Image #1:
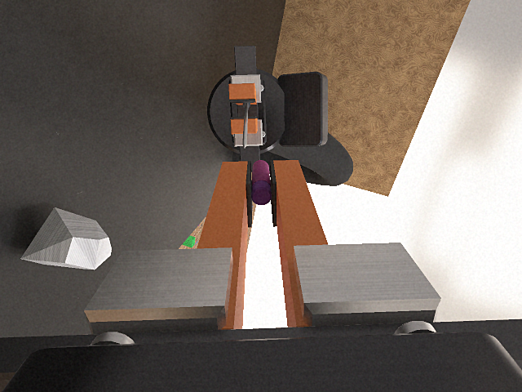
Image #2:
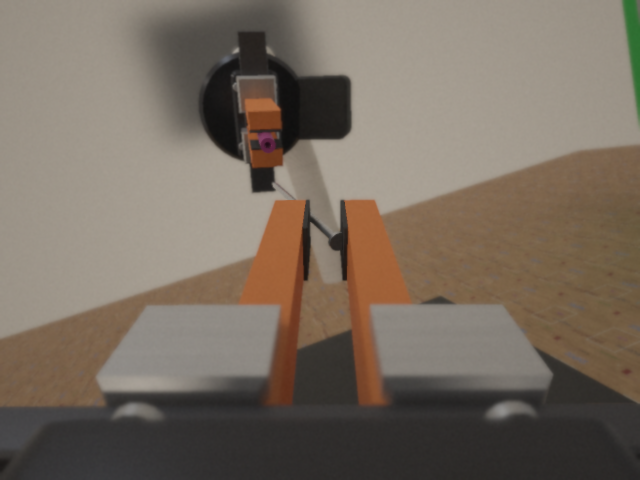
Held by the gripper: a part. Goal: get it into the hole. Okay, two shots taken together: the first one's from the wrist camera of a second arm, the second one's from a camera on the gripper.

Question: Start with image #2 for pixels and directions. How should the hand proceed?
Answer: Swing the part's back end 12° to the left, pivoting on its leading end. Move the part 0.9 mm to the right and 7.0 mm toward the top of the picture. Then push it straight in.
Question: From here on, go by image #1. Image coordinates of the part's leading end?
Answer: (244, 147)
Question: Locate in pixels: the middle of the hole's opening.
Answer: (260, 168)
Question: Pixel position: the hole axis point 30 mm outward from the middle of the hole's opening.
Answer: (260, 145)
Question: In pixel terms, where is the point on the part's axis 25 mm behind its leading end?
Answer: (245, 124)
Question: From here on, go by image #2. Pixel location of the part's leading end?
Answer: (273, 182)
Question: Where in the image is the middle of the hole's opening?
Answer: (268, 145)
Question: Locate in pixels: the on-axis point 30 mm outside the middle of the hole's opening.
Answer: (274, 162)
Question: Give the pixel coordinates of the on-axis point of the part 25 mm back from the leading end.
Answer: (298, 205)
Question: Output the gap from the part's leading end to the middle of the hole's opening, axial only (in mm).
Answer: 29.7
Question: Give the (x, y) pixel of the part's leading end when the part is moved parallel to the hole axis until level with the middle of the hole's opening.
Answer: (266, 162)
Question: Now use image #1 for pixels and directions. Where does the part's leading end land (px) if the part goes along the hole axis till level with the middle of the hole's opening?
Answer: (241, 171)
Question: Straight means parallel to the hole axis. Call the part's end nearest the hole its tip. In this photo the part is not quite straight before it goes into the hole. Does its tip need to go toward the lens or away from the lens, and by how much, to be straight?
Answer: Toward the lens, 12°
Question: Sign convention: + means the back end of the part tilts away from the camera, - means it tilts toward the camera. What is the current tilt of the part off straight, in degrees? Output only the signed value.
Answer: -12
